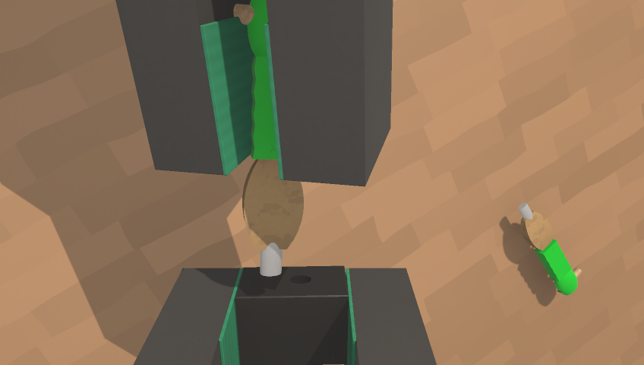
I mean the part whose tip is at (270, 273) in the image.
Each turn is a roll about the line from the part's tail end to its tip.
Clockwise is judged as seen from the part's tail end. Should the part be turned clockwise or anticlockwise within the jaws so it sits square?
Clockwise

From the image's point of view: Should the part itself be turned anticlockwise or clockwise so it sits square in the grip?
Clockwise
